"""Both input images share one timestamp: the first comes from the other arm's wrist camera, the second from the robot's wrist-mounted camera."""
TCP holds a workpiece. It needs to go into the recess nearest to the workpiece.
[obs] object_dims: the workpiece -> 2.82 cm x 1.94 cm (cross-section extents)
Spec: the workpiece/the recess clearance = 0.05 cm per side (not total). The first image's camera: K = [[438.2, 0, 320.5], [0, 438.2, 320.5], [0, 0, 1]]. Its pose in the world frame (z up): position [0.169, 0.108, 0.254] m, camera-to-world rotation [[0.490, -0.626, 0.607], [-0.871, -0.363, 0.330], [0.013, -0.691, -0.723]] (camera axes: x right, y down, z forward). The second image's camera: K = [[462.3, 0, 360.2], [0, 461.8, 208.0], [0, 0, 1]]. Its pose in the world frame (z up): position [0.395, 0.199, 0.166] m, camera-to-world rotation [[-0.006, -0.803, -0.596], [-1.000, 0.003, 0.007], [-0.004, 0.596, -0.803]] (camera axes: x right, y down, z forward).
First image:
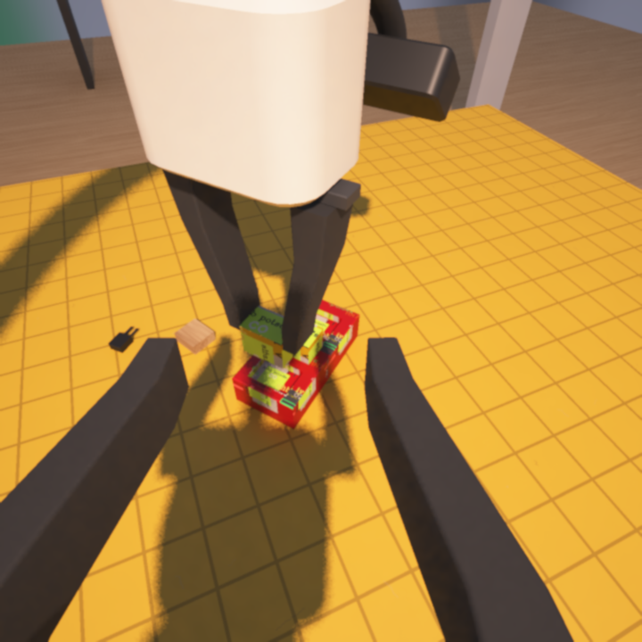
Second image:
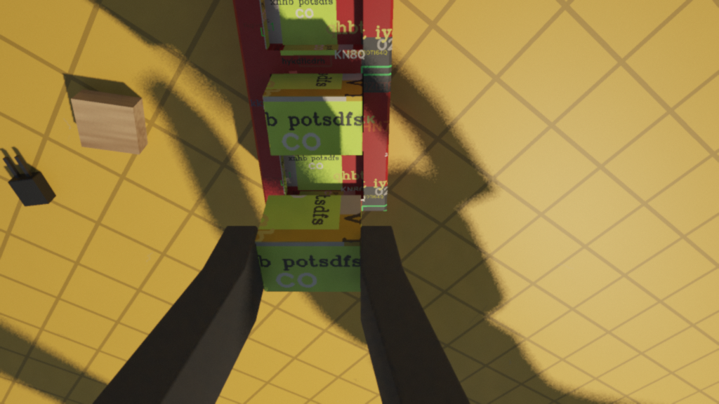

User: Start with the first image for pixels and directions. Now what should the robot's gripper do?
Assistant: It's lined up and straight, so push it straight in.
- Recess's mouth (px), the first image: (275, 374)
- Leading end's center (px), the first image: (272, 348)
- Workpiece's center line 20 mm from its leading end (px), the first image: (269, 326)
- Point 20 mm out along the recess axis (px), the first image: (273, 354)
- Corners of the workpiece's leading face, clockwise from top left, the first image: (262, 329), (300, 347), (283, 369), (243, 350)
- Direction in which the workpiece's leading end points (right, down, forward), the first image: [-0.01, 0.69, 0.72]
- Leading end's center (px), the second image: (316, 220)
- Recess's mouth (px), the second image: (323, 176)
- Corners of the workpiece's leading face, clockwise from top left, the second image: (268, 195), (361, 194), (361, 243), (275, 243)
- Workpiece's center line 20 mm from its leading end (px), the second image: (310, 263)
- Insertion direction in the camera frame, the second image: [0.00, -0.60, 0.80]
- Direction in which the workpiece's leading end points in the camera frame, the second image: [0.01, -0.60, 0.80]
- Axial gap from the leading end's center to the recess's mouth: 25.4 mm
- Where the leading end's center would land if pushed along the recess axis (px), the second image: (322, 176)
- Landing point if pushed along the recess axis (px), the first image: (274, 374)
